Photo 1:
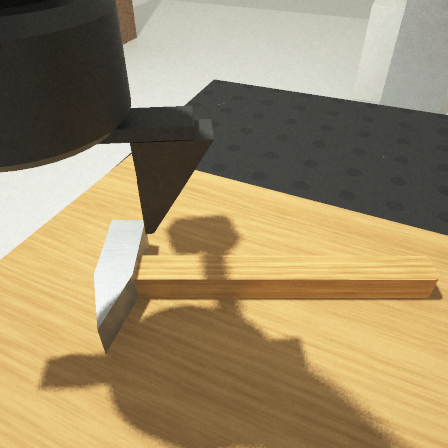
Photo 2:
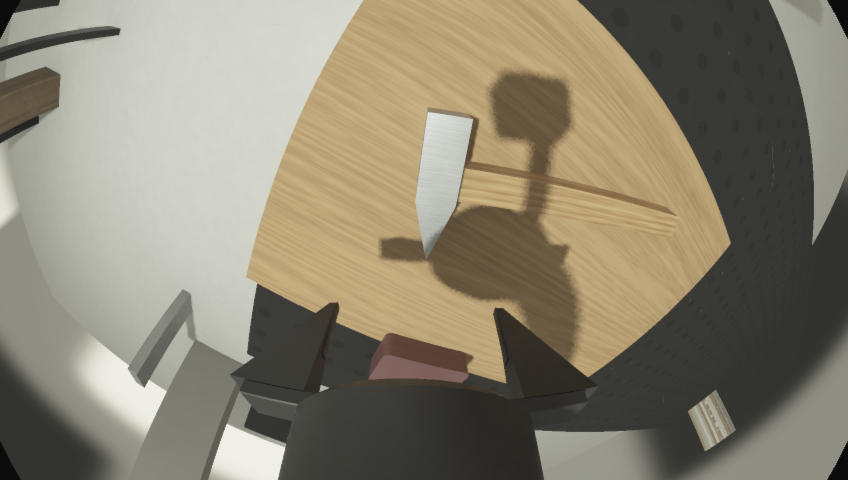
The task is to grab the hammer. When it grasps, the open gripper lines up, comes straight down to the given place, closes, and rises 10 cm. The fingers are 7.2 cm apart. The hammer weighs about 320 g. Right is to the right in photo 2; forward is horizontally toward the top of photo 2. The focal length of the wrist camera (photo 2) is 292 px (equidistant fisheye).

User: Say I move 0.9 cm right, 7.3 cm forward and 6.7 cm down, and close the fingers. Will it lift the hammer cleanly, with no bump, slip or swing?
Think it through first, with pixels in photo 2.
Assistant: Open fingertips: (367, 115) and (499, 121)
Their height above the table: 1.0 cm
Way in: clear.
The fingers overlap it by 1.2 cm from their tips.
Width at the pads: 2.2 cm
Once gripped, the pads press on it head-on.
Weight: about 320 g
Center of mass: (460, 177), 3.6 cm horizontally from the middle of where it's gripped
The pads can hold that.
Answer: Yes
